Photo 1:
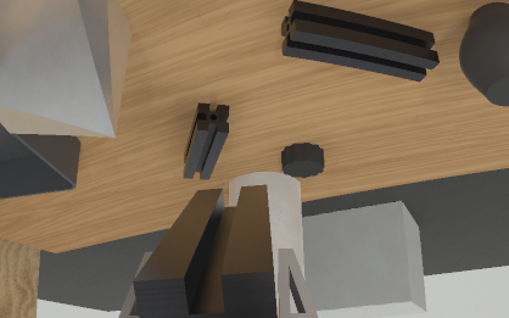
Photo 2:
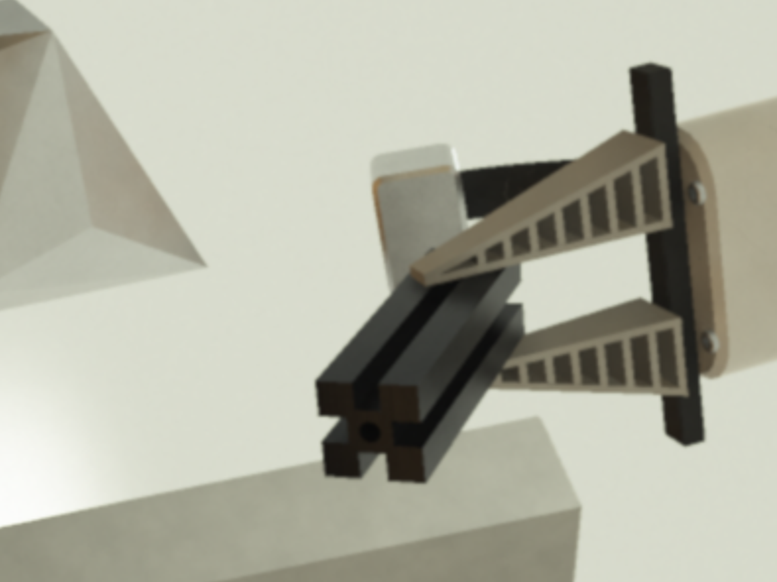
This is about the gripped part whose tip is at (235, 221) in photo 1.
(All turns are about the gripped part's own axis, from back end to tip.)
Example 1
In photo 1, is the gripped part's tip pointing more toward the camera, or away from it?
away

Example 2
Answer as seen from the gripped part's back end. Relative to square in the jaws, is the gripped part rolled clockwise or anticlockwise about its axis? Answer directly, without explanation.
anticlockwise

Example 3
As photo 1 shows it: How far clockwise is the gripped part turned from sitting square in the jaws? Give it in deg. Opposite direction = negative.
-3
